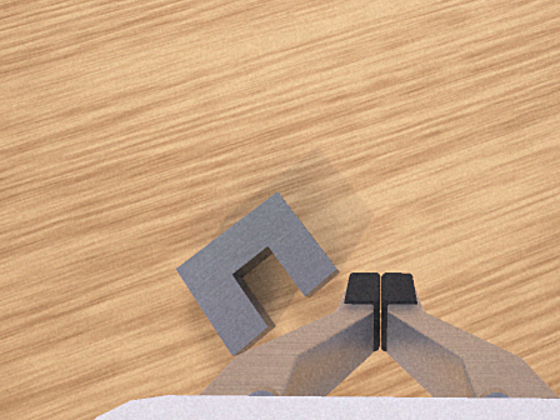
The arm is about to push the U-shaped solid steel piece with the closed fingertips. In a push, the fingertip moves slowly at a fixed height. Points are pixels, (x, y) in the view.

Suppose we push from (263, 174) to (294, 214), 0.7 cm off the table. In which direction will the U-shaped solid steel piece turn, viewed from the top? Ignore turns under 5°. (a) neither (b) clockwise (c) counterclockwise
b
